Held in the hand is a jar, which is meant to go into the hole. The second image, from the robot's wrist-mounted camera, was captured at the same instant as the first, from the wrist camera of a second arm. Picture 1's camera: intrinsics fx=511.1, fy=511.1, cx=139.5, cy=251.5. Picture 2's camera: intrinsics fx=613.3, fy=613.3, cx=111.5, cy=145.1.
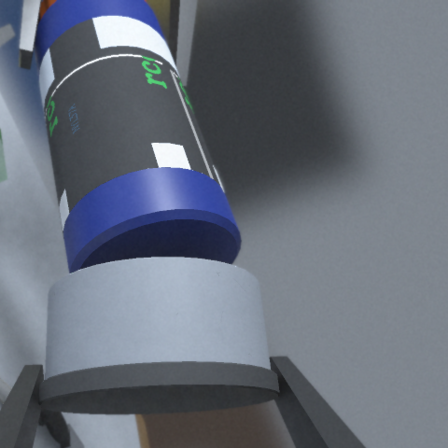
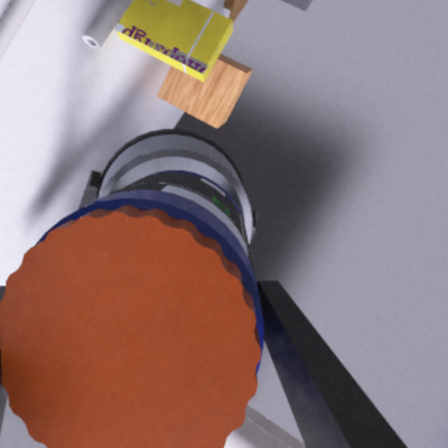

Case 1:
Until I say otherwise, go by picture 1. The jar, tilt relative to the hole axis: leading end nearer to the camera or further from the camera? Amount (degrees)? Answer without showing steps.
10.0° nearer

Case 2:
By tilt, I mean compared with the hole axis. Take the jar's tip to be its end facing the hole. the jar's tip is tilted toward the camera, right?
yes

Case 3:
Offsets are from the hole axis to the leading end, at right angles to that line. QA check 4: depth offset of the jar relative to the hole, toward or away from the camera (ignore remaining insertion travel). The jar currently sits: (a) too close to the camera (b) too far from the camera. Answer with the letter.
a

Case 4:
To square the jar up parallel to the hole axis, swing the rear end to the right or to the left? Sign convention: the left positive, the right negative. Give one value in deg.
-10.4

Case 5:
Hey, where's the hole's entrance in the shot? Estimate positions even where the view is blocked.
[153, 295]

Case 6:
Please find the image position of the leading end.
[158, 269]

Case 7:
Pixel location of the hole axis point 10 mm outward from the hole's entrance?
[152, 265]

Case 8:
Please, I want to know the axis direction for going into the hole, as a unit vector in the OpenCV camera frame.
[0.04, 0.92, -0.38]

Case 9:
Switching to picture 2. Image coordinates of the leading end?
[176, 238]

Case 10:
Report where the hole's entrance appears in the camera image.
[172, 225]

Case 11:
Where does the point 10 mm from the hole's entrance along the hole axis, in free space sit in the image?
[173, 234]

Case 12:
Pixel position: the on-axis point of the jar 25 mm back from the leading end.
[170, 249]

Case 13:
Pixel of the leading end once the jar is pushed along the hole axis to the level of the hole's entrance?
[175, 231]

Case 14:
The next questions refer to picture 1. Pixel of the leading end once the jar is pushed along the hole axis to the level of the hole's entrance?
[159, 293]

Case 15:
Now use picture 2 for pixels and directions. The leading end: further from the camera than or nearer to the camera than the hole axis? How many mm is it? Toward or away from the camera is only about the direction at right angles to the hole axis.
2.6 mm further
